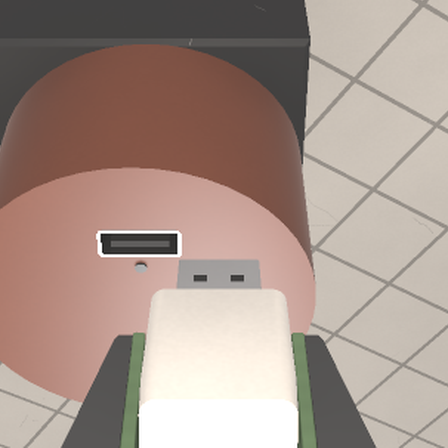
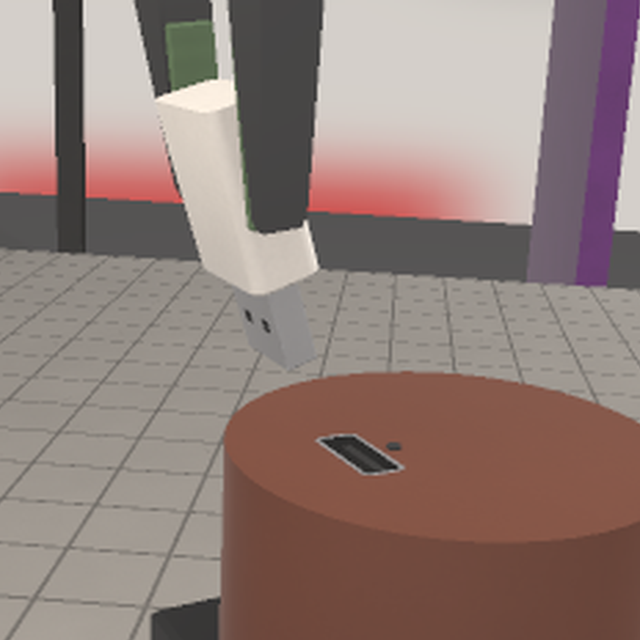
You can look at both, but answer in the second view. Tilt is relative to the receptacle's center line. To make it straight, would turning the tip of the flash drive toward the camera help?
Yes

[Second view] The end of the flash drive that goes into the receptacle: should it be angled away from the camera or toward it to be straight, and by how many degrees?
Toward the camera, 9°

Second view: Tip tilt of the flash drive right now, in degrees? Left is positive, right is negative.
-16°

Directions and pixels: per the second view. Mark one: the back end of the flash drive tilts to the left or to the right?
left

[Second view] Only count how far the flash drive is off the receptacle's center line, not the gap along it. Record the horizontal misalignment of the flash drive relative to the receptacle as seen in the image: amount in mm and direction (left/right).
10.6 mm left

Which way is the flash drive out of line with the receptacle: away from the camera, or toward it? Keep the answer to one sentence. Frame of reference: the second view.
It is out of line away from the camera.

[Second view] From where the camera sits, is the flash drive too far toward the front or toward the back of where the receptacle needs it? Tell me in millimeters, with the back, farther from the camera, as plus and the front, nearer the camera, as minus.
+8.9 mm
